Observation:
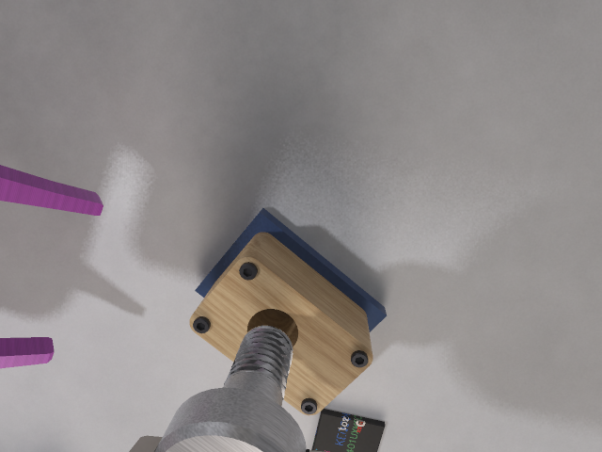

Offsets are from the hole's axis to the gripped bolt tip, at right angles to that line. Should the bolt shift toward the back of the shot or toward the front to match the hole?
Toward the front
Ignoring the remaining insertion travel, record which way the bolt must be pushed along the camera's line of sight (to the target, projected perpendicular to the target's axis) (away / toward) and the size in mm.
Toward, 1.0 mm
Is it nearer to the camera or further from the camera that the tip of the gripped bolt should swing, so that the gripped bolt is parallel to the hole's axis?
Further
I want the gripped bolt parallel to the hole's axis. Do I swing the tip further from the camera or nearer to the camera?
Further
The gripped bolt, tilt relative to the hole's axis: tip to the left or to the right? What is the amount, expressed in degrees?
0.9° right
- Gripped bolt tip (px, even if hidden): [268, 346]
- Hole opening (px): [272, 332]
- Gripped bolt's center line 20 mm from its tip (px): [256, 383]
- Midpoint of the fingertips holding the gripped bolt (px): [235, 449]
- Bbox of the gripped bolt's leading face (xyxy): [244, 326, 291, 366]
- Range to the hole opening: 16.3 cm
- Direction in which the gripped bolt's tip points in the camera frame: [0.11, -0.32, 0.94]
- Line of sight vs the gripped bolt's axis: 37.6°
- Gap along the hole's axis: 8.8 mm
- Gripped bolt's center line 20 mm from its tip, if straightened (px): [258, 381]
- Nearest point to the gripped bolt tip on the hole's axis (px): [269, 344]
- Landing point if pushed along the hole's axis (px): [271, 334]
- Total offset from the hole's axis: 1.0 mm
